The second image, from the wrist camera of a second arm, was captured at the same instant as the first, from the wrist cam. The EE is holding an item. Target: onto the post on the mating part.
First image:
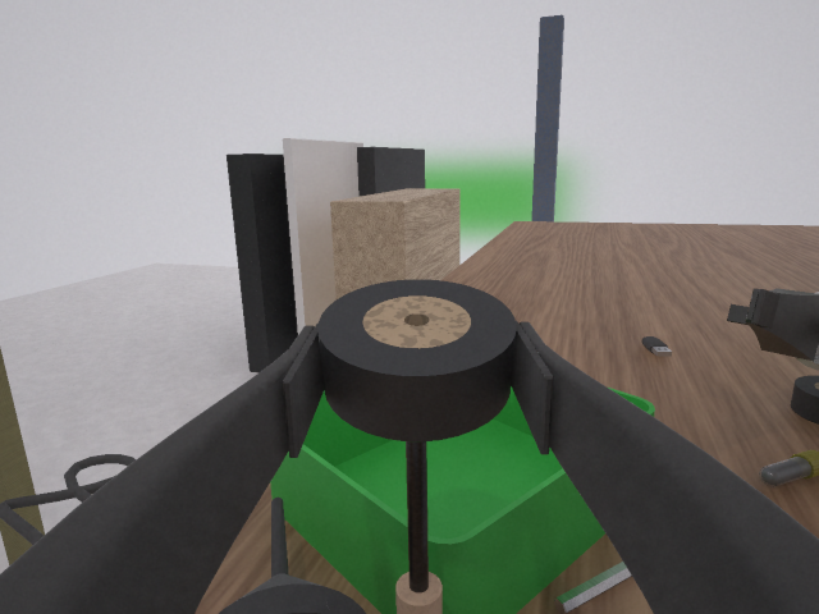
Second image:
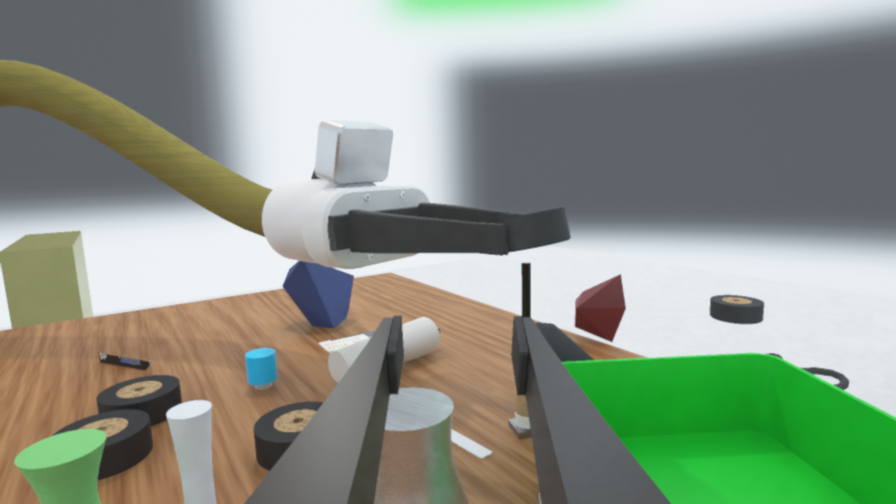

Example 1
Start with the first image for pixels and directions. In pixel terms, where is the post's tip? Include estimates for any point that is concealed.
[415, 418]
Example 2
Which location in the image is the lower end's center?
[417, 380]
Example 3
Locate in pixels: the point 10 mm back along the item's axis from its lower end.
[417, 347]
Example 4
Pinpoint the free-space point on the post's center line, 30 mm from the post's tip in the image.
[413, 306]
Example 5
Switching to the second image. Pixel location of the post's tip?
[526, 263]
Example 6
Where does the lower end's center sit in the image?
[528, 246]
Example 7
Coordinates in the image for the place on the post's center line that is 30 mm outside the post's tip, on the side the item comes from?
[525, 210]
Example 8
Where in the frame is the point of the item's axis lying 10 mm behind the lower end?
[525, 229]
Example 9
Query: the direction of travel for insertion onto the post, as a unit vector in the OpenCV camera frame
[0.03, 0.99, 0.16]
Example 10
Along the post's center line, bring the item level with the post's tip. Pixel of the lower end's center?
[528, 263]
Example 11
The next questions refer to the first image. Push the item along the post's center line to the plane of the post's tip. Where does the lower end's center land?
[417, 414]
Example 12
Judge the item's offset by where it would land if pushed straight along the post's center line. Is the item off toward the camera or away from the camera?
away from the camera
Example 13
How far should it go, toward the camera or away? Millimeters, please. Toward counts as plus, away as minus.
+1.9 mm
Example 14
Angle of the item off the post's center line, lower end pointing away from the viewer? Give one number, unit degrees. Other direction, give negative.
12
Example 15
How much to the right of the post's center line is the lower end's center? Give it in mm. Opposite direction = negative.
0.6
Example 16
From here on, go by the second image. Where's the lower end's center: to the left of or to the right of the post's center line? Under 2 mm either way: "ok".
ok
